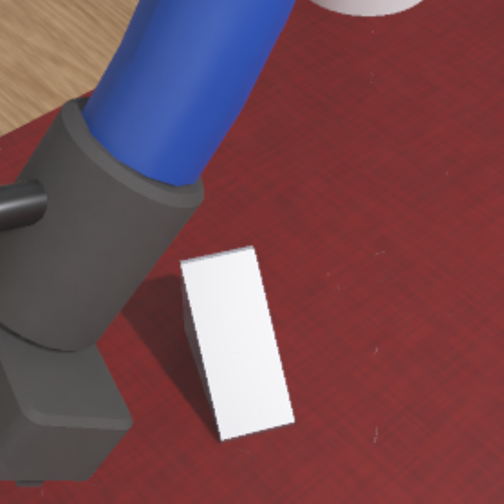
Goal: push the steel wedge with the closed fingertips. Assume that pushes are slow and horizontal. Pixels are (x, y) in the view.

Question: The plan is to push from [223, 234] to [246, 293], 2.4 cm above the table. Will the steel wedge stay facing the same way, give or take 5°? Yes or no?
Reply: No
